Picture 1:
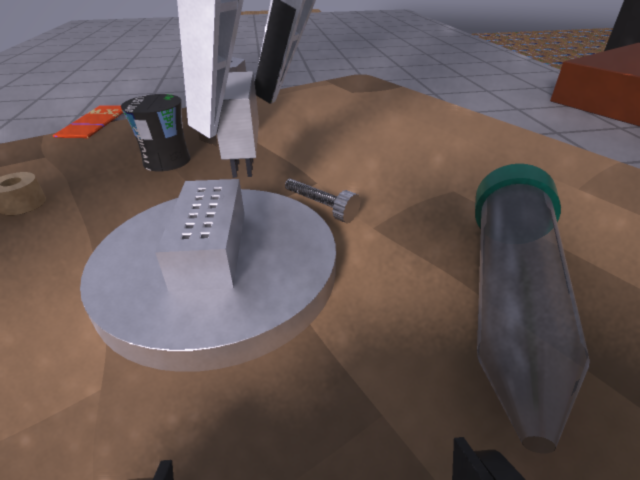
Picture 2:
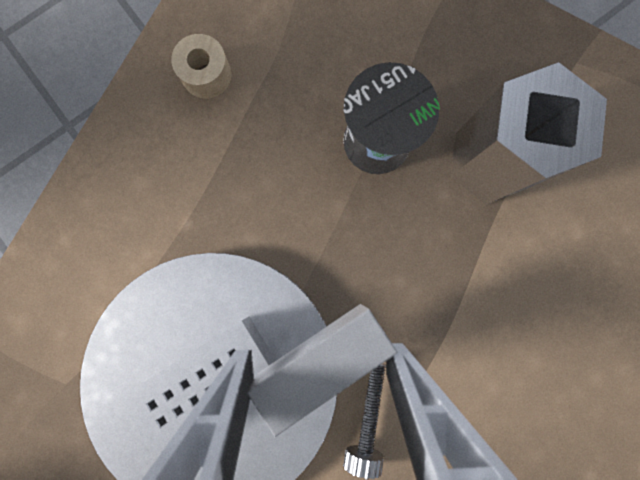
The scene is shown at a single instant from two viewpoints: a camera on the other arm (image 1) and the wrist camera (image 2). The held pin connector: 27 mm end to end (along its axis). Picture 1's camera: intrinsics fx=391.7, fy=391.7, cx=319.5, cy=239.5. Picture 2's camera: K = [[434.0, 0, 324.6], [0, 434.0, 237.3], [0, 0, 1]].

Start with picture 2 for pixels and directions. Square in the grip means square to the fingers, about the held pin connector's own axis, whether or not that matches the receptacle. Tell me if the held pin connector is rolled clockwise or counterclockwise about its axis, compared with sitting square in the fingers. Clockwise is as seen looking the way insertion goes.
counterclockwise
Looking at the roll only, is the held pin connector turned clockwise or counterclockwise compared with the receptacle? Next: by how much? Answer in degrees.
1.3° counterclockwise
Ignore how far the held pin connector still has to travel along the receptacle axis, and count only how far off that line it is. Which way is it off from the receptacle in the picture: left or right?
Right
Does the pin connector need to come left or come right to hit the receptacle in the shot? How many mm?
Left, 34 mm
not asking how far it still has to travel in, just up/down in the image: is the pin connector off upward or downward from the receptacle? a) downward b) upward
b
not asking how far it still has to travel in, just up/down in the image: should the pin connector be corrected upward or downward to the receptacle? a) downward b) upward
a
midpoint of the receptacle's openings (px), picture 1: (202, 210)
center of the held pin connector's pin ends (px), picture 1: (244, 160)
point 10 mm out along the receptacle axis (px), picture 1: (196, 181)
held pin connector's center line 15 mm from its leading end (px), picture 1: (239, 120)
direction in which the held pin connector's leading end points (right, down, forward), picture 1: [0.01, 0.80, 0.60]
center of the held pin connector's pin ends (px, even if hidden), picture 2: (321, 351)
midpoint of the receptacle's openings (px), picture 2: (197, 387)
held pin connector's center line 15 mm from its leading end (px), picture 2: (322, 361)
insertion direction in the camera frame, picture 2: [-0.02, 0.09, 1.00]
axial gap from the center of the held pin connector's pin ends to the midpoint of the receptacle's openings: 0 mm
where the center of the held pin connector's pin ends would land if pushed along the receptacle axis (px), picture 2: (321, 351)
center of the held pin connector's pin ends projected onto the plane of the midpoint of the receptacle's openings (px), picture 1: (244, 160)
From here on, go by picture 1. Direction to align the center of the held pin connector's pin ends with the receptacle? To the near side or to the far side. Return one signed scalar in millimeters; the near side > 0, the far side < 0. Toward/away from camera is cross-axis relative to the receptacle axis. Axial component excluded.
31
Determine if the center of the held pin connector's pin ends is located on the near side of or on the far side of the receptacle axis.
far side
